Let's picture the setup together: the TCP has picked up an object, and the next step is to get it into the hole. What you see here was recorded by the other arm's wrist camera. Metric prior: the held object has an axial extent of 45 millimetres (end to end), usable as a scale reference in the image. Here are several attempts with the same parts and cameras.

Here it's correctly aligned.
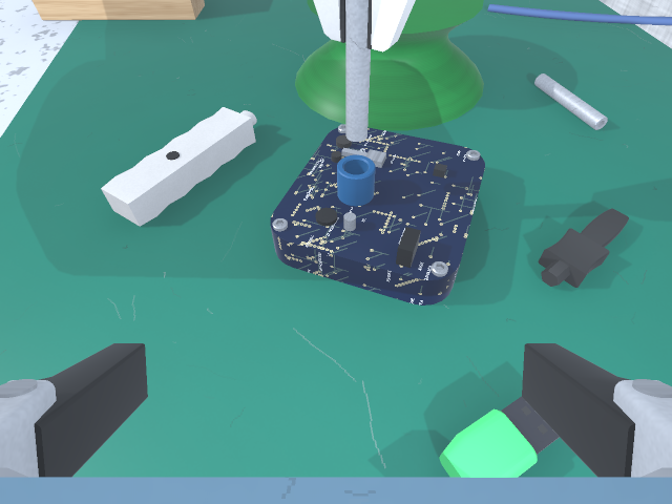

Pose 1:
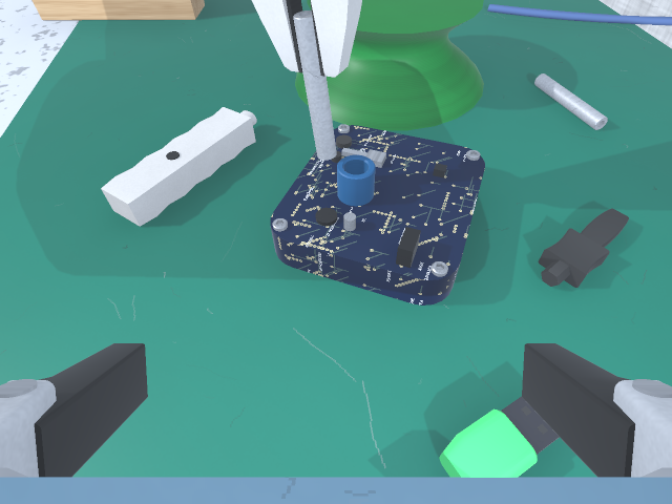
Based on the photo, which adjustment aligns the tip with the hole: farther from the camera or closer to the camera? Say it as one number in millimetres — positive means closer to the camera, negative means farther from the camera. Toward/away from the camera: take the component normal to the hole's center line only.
5.4

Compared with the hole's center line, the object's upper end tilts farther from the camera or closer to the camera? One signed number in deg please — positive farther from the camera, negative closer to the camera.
4

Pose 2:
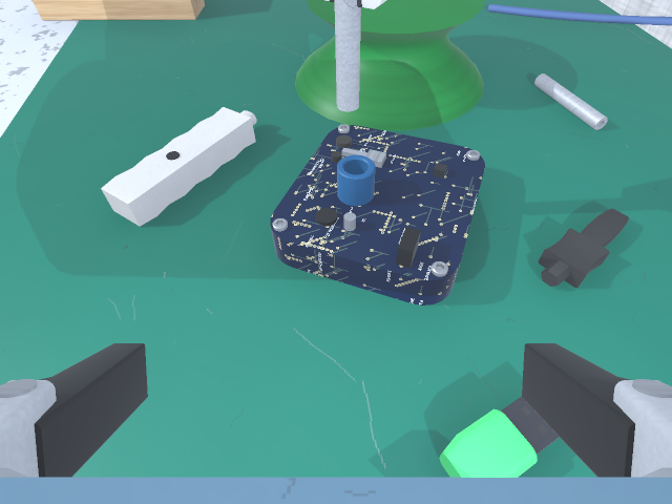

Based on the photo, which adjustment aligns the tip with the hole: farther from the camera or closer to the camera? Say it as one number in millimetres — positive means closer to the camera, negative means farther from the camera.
1.6

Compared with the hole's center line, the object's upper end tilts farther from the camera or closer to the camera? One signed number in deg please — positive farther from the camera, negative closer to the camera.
0

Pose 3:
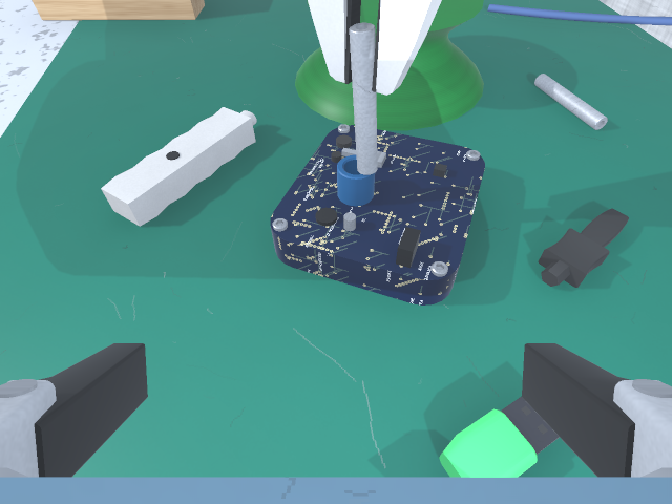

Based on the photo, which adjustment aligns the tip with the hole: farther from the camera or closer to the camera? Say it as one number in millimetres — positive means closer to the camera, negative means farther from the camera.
-2.0

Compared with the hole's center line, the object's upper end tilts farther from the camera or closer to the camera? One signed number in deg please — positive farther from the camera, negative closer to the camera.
2

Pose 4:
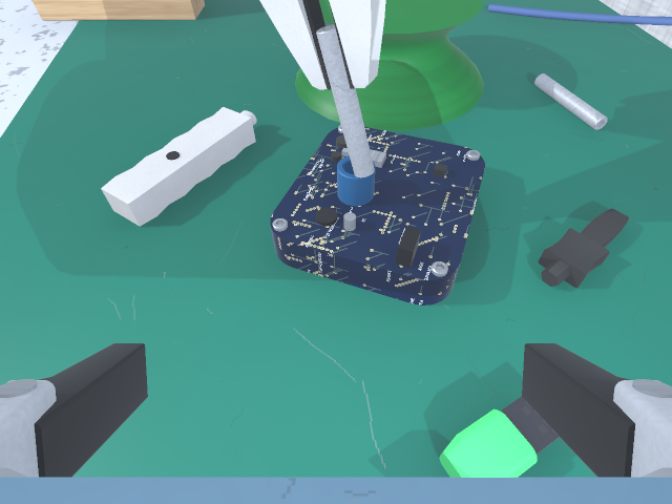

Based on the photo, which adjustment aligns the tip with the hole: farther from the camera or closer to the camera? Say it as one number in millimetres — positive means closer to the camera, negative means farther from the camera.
-4.6

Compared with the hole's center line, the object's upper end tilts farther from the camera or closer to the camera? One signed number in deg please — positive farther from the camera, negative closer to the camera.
8
